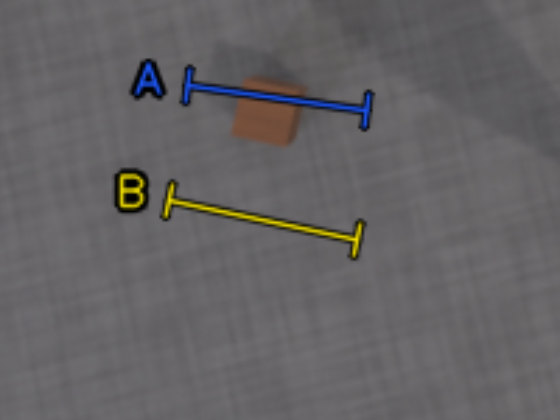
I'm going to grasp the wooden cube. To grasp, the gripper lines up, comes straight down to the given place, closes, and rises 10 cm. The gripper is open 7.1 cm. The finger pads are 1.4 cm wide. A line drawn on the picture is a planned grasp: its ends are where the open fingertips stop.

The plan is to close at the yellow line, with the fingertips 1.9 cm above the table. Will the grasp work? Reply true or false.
false
